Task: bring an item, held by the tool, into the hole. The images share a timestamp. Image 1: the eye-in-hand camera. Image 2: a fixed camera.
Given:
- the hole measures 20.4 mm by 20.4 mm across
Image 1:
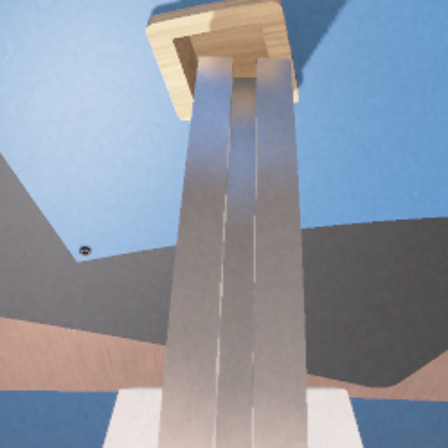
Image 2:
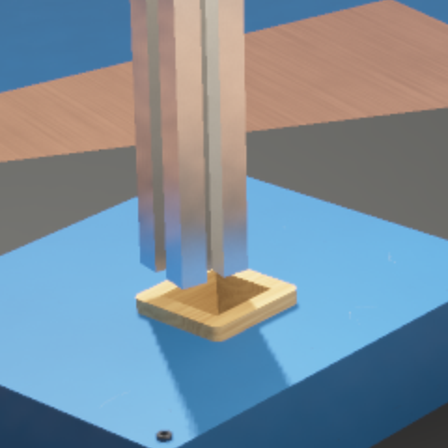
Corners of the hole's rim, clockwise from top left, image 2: (160, 295), (215, 268), (271, 288), (216, 316)
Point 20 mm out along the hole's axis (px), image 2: (211, 221)
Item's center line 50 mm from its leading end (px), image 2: (188, 83)
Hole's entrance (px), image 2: (216, 292)
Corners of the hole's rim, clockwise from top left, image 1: (171, 38), (261, 22), (276, 90), (194, 103)
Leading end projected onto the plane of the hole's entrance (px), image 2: (195, 292)

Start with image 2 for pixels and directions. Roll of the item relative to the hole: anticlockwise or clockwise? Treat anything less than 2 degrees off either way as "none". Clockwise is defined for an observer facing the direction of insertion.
Clockwise
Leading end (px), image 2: (193, 266)
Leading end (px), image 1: (244, 92)
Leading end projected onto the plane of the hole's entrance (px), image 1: (243, 74)
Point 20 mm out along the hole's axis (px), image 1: (225, 114)
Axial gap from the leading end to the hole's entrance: 7.5 mm

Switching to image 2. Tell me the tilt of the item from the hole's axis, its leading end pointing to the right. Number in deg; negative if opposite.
-2

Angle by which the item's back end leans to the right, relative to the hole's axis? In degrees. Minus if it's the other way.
+2
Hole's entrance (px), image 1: (225, 64)
